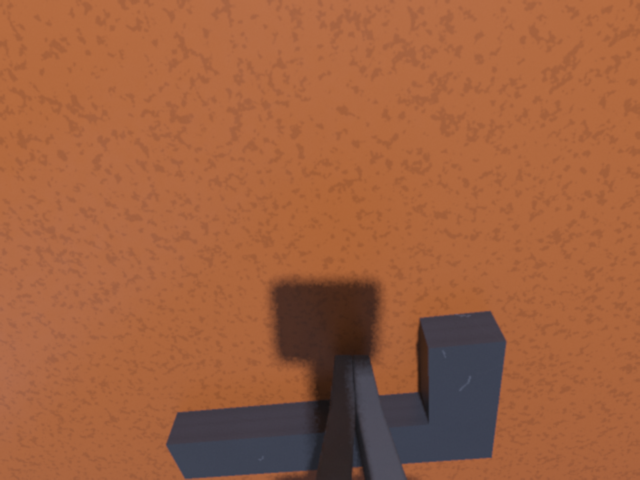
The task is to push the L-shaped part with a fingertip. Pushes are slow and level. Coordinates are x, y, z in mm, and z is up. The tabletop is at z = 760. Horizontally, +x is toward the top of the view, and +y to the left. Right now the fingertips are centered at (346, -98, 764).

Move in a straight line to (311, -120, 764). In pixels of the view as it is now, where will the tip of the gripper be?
(403, 429)

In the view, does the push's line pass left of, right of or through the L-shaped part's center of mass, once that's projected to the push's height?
Right of it

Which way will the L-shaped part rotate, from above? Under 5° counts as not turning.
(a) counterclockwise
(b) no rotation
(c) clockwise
c
